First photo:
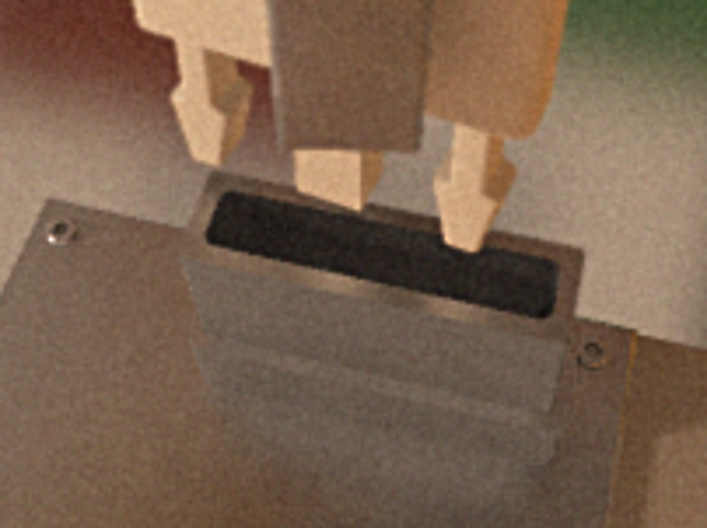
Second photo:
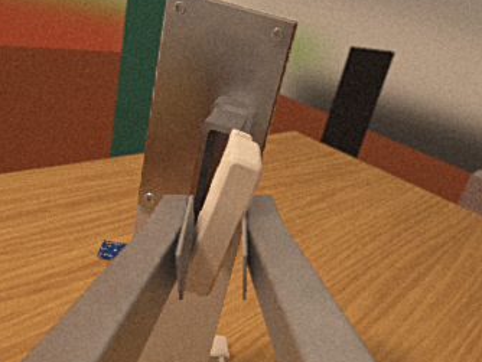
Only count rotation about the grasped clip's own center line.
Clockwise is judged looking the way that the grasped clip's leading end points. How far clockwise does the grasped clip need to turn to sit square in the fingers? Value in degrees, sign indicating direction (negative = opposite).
-21
